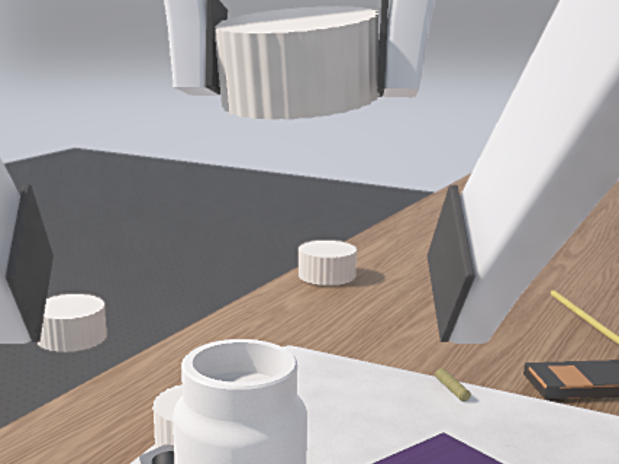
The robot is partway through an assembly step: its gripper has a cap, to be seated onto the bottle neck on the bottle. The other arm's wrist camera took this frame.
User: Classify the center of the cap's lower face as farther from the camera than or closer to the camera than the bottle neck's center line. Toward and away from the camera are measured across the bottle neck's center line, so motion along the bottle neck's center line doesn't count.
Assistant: Closer

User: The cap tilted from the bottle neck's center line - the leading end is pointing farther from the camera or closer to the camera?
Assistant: Farther

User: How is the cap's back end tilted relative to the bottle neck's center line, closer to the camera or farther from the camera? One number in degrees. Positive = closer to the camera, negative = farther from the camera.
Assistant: +6

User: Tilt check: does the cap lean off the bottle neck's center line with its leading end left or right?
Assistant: Right
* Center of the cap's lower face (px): (300, 99)
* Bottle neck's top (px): (239, 361)
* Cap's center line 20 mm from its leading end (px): (295, 25)
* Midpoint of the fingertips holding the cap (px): (297, 92)
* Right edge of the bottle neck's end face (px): (295, 361)
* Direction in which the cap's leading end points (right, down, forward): [0.09, 0.90, 0.43]
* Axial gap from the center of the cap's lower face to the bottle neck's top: 88.9 mm
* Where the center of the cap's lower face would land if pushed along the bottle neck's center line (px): (295, 383)
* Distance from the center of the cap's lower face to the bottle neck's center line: 24.8 mm
